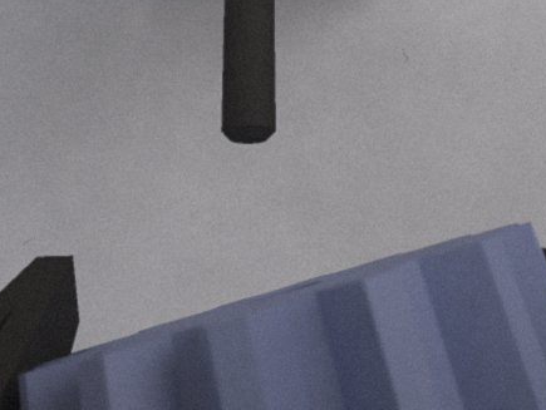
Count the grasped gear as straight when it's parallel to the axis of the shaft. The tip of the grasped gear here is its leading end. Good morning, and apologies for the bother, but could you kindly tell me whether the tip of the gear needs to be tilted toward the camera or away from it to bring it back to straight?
Away

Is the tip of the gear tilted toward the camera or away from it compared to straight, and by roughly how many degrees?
Toward the camera, 2°

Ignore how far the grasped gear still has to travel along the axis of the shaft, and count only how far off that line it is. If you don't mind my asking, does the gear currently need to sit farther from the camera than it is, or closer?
farther

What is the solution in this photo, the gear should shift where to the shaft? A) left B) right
A

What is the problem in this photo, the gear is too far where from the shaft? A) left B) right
B

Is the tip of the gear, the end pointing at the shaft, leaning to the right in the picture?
No

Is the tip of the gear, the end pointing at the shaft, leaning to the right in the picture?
No
